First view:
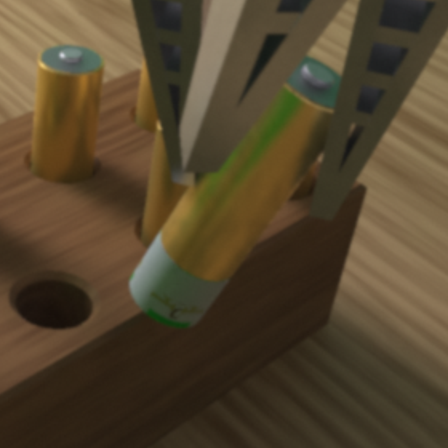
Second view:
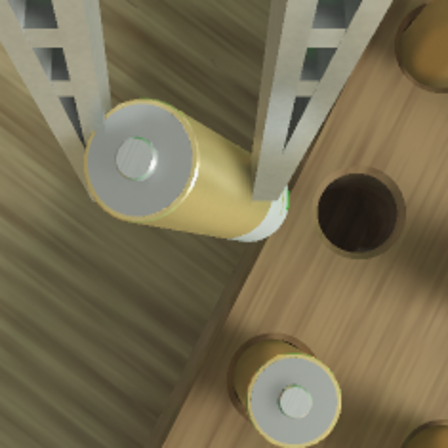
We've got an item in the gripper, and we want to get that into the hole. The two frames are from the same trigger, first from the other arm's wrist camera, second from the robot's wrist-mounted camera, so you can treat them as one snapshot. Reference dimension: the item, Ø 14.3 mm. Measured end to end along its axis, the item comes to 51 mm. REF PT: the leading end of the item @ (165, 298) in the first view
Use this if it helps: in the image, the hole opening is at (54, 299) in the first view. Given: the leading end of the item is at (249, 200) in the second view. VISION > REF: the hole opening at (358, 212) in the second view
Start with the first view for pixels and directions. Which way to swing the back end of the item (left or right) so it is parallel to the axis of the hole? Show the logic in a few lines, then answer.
Tip at (165, 298)
50 mm back along its center line: (315, 79)
If it were straight, that would be at (208, 41)
The difference has a component of 109.9 px right
At about 6.82 px/mm, that's 109.9 / 6.82 = 16.1 mm
Its back end leans asin(16.1 / 50) = 19° that way, so its tip points left
Answer: Left
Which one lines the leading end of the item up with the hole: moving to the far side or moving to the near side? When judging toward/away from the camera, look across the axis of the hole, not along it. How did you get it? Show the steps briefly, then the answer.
The first view: tip at (165, 298), hole at (54, 299)
The second view: tip at (249, 200), hole at (358, 212)
Let g be the gap along the axis, d the offset away from the first view's camera, and s the offset to the right in the first view
s ≈ 20.1 mm
In the first view it looks 2.0 mm out along the axis: 0.77 g + 0.63 d - 0.04 s = 2.0
In the second view it looks -9.5 mm across the axis (down is positive): 0.98 d - 0.18 s = -9.5
Solving: g = 8.6 mm, d = -6.0 mm
Answer: Far side
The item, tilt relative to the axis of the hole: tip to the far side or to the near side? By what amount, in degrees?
Far side, 4°
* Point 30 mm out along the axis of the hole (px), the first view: (66, 165)
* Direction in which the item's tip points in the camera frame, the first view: [-0.35, 0.68, 0.64]
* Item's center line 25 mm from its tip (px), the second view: (205, 184)
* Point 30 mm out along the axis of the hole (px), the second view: (403, 192)
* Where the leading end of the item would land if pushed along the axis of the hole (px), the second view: (245, 205)
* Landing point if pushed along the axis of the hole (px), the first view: (159, 333)
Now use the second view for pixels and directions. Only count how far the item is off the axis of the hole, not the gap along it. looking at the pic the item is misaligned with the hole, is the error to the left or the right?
to the left
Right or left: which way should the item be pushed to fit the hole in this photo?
It should be pushed to the right.
